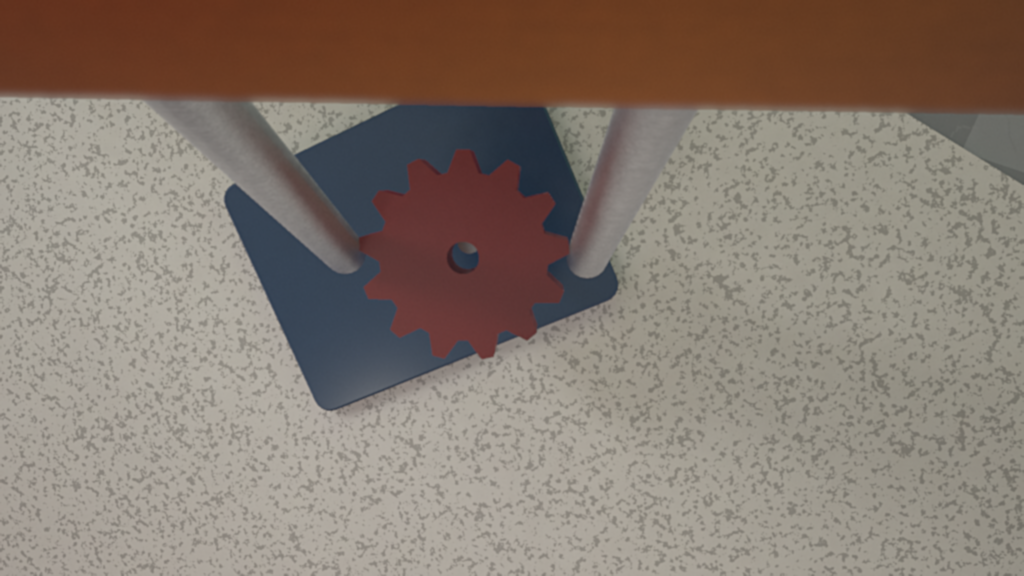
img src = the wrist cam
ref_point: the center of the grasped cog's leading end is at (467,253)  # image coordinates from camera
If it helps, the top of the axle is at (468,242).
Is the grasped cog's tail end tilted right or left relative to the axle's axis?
Right
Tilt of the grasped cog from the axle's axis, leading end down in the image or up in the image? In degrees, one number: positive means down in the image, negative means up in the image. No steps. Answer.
-2
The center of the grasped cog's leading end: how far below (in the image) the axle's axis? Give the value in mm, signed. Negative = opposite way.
+2.6
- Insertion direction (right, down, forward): [0.12, -0.13, 0.98]
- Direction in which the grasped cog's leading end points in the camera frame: [0.05, -0.17, 0.98]
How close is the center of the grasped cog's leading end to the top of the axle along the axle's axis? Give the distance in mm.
Unclear from nearly end-on: roughly 0 to 16 mm. A look from the side would settle it.
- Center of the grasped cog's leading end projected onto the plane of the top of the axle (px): (472,251)
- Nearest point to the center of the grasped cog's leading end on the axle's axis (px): (463,243)
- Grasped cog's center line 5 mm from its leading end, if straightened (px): (463,255)
